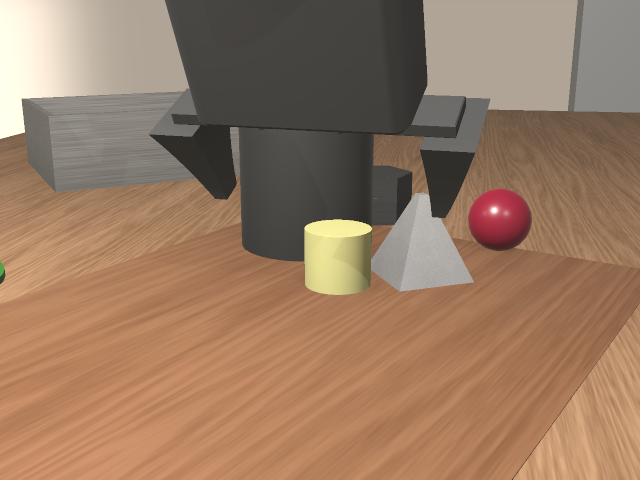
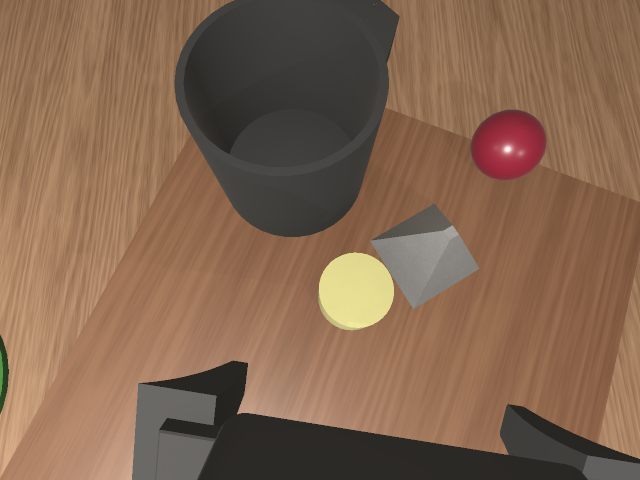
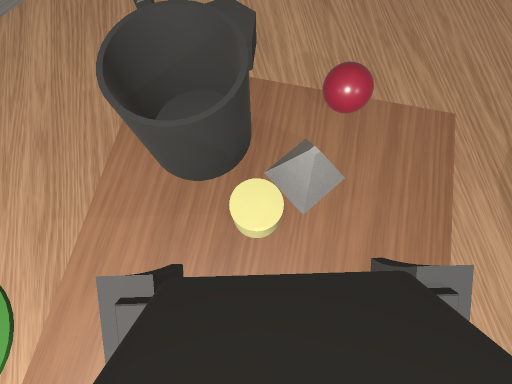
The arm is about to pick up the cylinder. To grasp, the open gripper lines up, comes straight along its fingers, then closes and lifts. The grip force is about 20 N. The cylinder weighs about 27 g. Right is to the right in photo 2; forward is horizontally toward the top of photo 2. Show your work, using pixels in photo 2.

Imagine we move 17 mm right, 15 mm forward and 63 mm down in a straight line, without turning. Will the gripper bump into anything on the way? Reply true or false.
Path of the gripper's tip: [373, 398] to [387, 353]
Height above the table: 57 mm to -7 mm
After 58 mm, a finger hits the table at [478, 382].
Answer: true
